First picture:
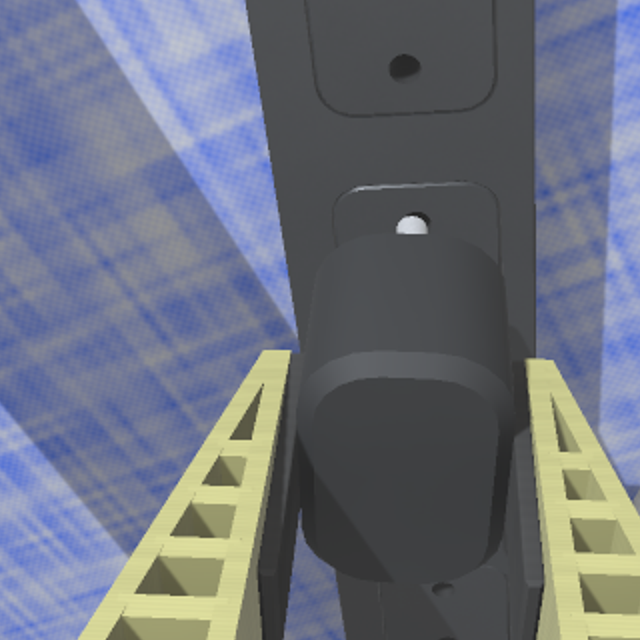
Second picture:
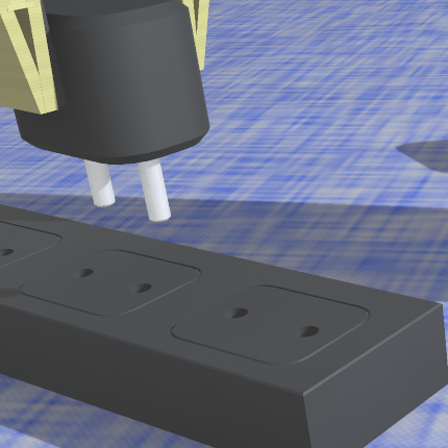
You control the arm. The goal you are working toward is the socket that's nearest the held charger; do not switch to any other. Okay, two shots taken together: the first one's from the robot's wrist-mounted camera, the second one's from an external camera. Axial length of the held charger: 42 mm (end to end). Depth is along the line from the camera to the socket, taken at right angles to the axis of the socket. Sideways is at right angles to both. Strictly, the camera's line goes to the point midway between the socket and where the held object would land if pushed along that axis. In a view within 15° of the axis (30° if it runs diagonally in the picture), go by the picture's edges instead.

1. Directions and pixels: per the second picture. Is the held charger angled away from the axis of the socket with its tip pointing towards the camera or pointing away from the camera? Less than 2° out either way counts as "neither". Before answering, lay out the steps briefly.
Tip at (132,211)
30 mm back along its center line: (100,66)
If it were straight, that would be at (100,66)
The difference has a component of 0.3 px away from the camera
At about 1.06 px/mm, that's 0.3 / 1.06 = 0.3 mm
Its back end leans asin(0.3 / 30) = 1° that way, so its tip points towards the camera
Final answer: neither
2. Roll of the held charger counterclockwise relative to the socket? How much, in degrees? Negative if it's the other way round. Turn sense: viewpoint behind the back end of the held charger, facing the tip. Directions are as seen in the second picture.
-5
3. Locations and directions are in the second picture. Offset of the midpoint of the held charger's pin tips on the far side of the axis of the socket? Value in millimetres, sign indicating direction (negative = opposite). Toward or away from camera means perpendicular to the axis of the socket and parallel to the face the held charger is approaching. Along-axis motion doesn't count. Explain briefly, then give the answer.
The second picture: tip at (132,211), socket at (110,280)
The first picture: tip at (410,277), socket at (419,269)
Let g be the gap along the axis, d the offset away from the second picture's camera, and s the offset to the right in the second picture
s ≈ 7.5 mm
In the second picture it looks 13.2 mm out along the axis: 0.93 g + 0.36 d - 0.01 s = 13.2
In the first picture it looks -1.4 mm across the axis (right is positive): -0.54 d - 0.84 s = -1.4
Solving: g = 17.8 mm, d = -9.1 mm
Final answer: -9.1
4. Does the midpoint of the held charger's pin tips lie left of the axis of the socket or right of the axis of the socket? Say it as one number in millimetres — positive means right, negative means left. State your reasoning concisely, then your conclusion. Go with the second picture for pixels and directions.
Tip at (132,211), socket at (110,280)
Gap along the axis ≈ 17.7 mm
Pushed straight in, it lands at (149,289)
Its miss has a component of 35.9 px right
Scale that way ≈ 4.79 px/mm
Offset = 35.9 / 4.79 = 7.5 mm
Final answer: 7.5
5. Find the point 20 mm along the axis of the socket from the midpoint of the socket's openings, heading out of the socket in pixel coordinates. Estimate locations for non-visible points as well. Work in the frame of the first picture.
(418,346)
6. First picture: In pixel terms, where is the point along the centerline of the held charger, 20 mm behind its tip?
(407,365)
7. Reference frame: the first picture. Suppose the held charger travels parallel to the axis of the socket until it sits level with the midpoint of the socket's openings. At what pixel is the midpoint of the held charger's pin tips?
(412,212)
